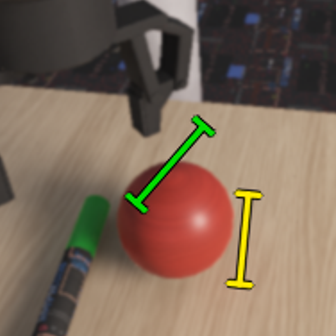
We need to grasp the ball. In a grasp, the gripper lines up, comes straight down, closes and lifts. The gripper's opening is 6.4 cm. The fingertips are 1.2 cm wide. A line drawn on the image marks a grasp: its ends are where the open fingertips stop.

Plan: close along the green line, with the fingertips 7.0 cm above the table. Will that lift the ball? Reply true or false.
false
